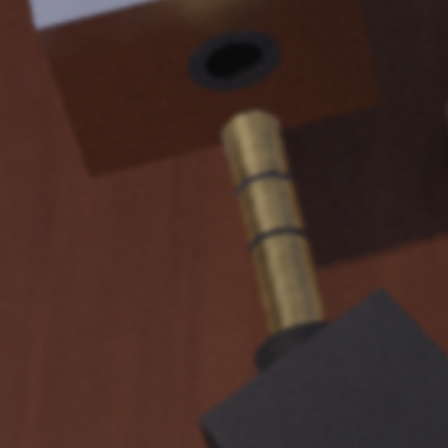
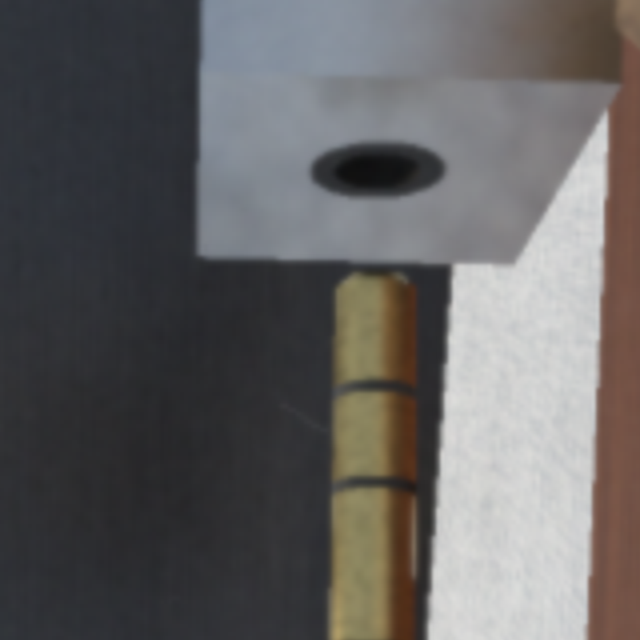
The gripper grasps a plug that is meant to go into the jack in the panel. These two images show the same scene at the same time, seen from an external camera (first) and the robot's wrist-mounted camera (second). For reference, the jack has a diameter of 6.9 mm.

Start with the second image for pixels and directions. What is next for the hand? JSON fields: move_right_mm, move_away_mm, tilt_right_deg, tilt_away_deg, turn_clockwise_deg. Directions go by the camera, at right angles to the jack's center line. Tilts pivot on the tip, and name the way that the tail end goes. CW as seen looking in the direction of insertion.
{"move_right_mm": 0.0, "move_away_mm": -0.1, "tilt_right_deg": 0, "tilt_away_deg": 0, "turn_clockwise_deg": 0}
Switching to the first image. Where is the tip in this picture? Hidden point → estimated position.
(249, 123)
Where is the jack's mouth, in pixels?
(234, 60)
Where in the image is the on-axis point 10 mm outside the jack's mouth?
(251, 130)
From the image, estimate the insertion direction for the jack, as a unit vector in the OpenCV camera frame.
[-0.27, -0.74, 0.61]
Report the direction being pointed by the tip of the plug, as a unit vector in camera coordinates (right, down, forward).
[-0.27, -0.74, 0.61]
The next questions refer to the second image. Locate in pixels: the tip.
(376, 280)
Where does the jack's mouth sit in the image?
(377, 171)
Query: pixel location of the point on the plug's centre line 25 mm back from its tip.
(372, 593)
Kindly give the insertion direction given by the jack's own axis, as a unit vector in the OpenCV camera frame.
[0.03, -0.99, 0.17]
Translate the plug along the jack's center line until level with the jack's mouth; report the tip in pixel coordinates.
(377, 171)
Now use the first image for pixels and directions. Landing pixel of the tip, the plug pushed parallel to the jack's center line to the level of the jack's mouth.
(233, 60)
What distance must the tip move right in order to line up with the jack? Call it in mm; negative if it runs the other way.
0.1
